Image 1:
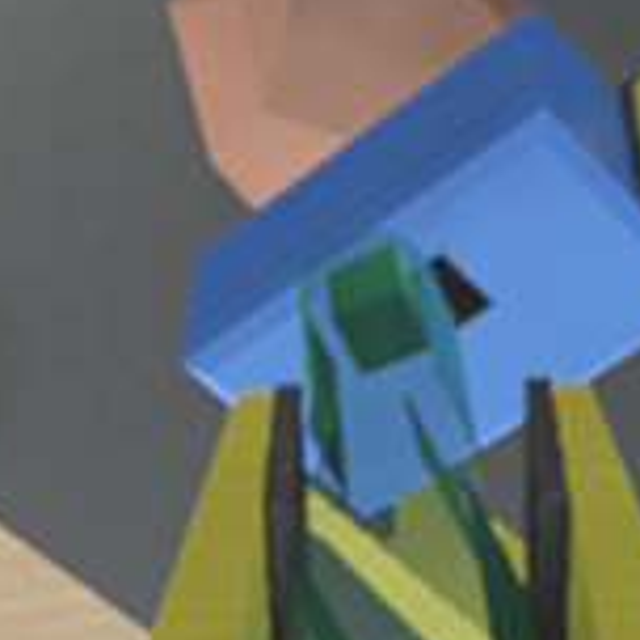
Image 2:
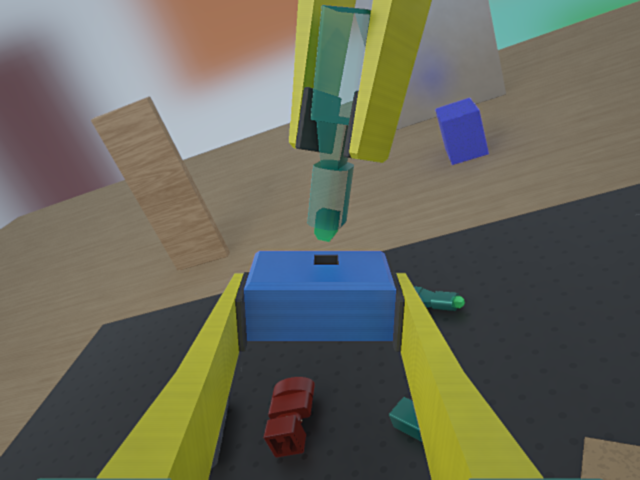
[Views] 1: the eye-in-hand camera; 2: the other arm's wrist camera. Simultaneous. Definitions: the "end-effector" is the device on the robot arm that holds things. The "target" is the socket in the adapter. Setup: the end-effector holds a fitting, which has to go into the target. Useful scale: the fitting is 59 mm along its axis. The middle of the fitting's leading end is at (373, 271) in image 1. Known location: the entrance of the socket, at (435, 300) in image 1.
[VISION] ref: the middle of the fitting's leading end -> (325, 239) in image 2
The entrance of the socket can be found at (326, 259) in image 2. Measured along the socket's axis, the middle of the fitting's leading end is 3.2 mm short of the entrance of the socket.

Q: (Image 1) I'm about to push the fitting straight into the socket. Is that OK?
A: Not yet. Swing the fitting's back end 5° left and 4° away from the camera, pivoting on its tip. Roll it 18° counterclockwise, as seen from its back end. Shift the fitting 4.7 mm right and 5.3 mm away from the camera. Then push it straight in.

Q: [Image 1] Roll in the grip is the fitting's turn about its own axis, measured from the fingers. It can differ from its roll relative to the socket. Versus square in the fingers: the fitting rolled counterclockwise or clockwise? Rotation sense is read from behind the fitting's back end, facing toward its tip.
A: Counterclockwise
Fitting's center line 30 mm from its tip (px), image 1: (407, 536)
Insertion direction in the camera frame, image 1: [-0.01, -0.61, 0.79]
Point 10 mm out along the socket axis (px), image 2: (326, 224)
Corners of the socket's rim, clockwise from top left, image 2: (314, 255), (337, 255), (338, 264), (314, 264)
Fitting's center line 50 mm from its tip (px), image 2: (347, 49)
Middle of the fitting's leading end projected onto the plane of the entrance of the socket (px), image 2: (325, 249)
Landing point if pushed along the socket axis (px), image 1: (373, 245)

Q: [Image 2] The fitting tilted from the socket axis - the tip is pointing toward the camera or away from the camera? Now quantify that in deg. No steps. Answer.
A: 0°
